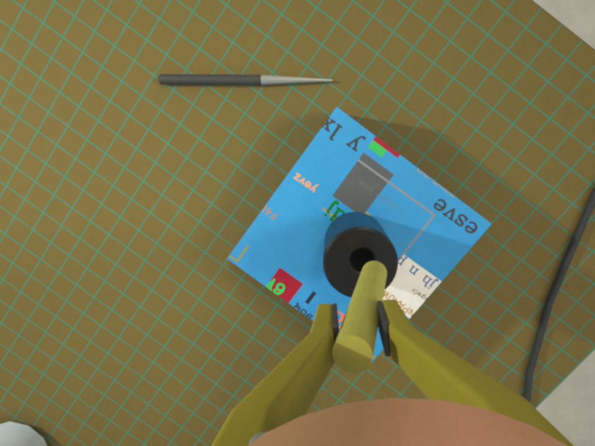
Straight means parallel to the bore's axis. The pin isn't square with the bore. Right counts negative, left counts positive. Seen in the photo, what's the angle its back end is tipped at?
10°
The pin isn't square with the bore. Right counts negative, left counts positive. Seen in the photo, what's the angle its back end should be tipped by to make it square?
-10°
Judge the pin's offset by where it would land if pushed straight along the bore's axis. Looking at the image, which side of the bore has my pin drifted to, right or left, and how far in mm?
Right, 3.8 mm
